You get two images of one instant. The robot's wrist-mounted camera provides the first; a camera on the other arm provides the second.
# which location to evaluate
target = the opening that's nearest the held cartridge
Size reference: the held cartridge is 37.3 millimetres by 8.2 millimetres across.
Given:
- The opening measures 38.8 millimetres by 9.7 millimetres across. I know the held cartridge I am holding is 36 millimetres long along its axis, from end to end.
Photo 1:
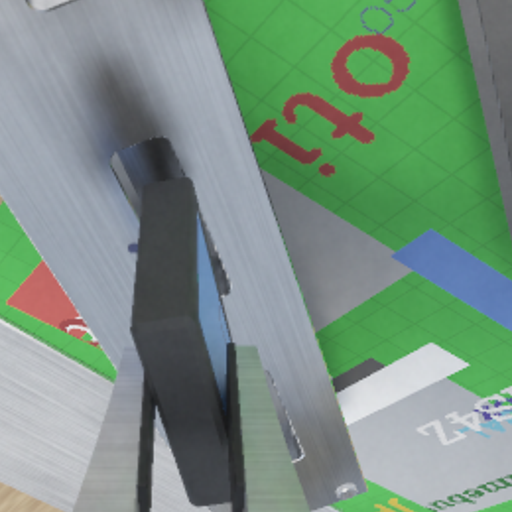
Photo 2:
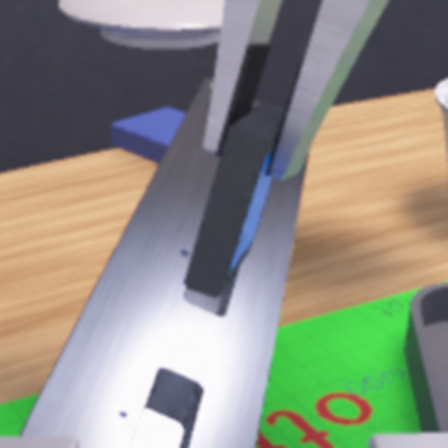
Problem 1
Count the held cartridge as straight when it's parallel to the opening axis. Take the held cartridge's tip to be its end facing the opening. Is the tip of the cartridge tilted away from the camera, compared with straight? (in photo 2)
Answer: No
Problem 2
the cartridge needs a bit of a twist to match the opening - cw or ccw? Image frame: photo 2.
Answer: ccw
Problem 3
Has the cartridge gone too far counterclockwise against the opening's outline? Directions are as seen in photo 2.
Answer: No
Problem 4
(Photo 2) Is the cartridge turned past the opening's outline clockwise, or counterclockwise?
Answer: clockwise
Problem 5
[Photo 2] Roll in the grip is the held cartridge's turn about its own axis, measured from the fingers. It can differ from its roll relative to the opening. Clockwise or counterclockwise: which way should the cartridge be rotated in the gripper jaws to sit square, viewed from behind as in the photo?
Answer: Clockwise
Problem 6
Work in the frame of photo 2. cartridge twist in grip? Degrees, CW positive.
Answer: -12.0°
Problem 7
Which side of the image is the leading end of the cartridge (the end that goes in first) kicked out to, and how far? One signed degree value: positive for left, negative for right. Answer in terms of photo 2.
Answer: -9.1°
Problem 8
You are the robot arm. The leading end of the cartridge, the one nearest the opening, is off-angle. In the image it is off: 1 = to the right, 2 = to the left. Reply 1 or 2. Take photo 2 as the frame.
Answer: 1
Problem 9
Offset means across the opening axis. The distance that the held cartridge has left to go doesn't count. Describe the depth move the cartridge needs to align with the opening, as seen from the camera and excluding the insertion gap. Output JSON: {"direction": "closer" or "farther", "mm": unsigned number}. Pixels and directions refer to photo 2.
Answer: {"direction": "farther", "mm": 6}
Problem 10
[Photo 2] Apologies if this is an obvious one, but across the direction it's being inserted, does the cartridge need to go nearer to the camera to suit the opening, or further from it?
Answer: further
